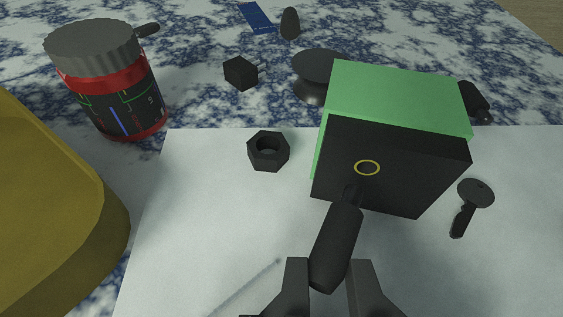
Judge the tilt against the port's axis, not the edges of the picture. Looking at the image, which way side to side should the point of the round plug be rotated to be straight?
Left

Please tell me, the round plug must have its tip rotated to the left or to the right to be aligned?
To the left.

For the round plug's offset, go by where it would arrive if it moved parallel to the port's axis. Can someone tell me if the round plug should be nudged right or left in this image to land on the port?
It should be nudged right.
